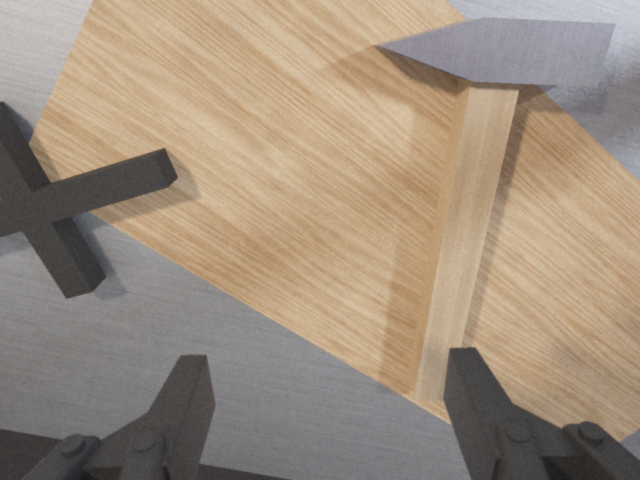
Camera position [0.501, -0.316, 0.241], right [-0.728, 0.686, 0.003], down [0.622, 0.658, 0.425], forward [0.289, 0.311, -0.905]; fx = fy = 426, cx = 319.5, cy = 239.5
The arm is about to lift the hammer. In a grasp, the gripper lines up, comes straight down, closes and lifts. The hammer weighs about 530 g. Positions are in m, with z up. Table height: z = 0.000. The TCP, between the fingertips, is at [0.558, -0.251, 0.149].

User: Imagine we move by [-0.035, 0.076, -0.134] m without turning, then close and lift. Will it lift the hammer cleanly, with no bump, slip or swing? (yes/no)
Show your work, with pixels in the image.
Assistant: Open fingertips: [398, 258] and [509, 255]
Their height above the table: 0.015 m
Way in: clear.
The fingers overlap it by 0.006 m from their tips.
Width at the pads: 0.025 m
Once gripped, the pads press on it about 5° from head-on.
Weight: about 530 g
Center of mass: [496, 81], 0.099 m horizontally from the middle of where it's gripped
That's more twist than the pads can resist.
Answer: no
